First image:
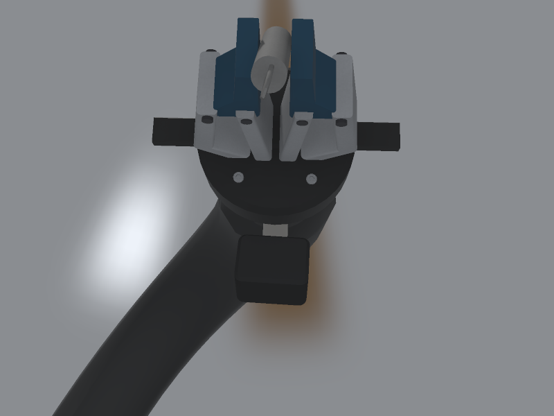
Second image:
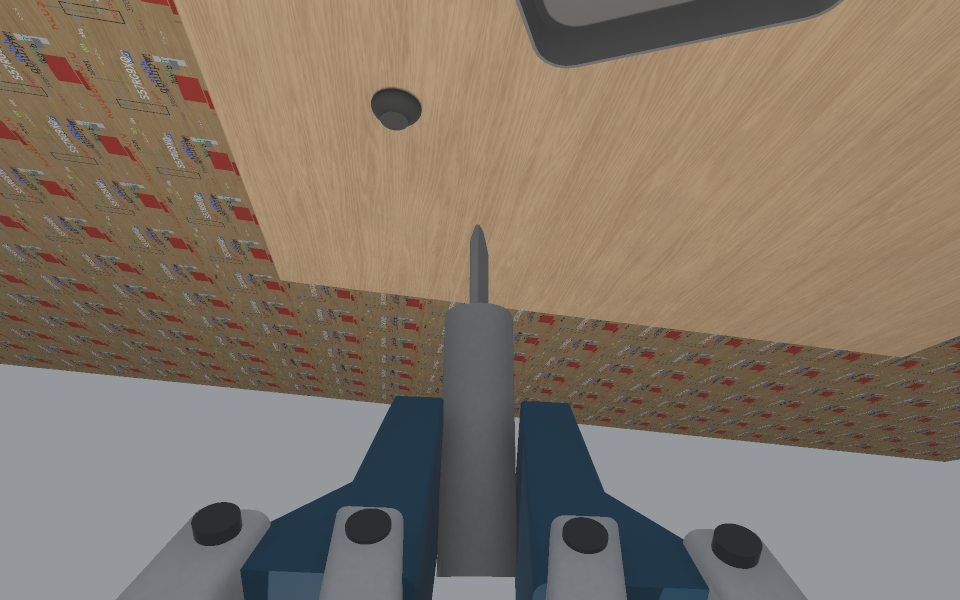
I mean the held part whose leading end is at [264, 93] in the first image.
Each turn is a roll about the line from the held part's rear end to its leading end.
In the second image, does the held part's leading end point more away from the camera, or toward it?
Away
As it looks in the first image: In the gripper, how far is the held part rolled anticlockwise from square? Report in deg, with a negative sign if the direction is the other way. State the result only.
-17
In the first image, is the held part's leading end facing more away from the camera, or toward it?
Toward
